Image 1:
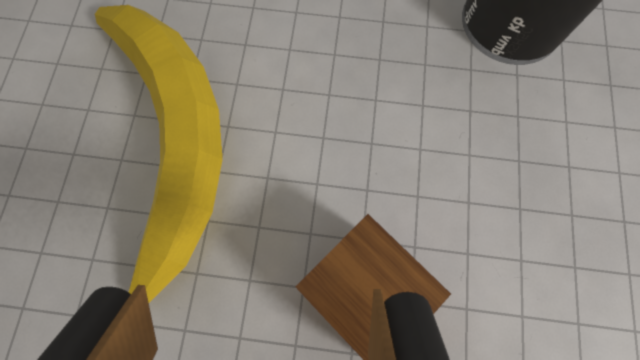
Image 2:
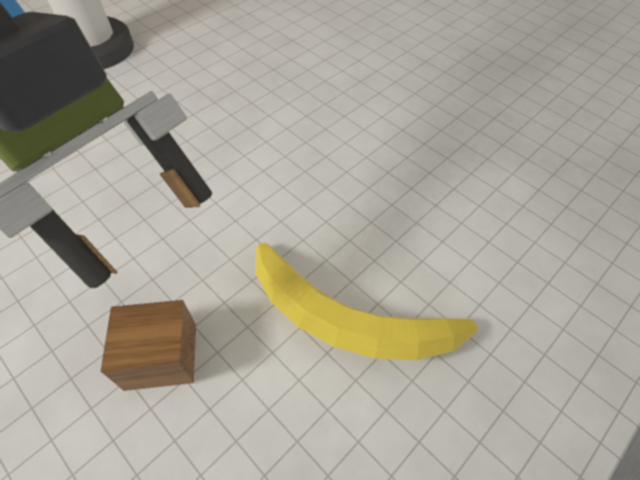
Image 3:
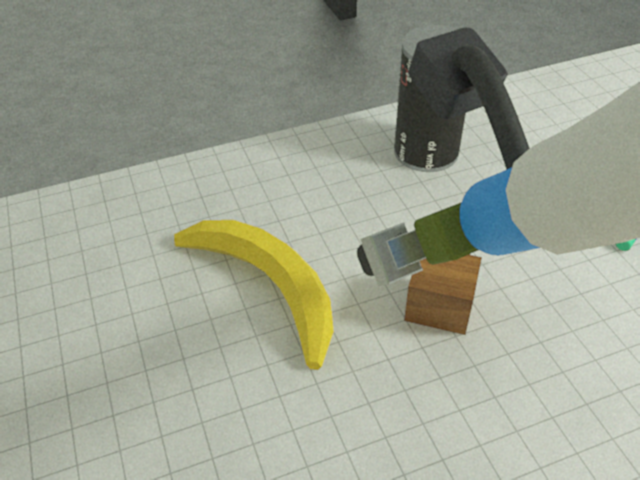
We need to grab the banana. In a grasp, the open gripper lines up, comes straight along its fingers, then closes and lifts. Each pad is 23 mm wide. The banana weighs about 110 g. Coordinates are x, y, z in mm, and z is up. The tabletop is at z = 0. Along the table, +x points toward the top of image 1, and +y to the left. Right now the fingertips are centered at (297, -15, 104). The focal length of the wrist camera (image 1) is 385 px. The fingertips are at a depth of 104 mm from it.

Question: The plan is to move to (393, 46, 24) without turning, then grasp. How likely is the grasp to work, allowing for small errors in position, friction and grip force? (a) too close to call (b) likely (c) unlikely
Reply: a

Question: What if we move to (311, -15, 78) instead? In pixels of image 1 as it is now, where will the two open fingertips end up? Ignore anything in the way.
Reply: (189, 269) and (359, 272)

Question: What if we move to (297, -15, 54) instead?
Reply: (205, 308) and (354, 311)

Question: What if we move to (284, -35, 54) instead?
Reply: (254, 344) and (407, 347)

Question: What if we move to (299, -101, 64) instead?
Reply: (427, 305) and (586, 308)

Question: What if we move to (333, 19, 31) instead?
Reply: (154, 228) and (277, 230)

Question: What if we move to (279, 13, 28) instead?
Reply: (156, 350) and (288, 352)

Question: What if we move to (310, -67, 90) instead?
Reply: (339, 269) and (525, 272)
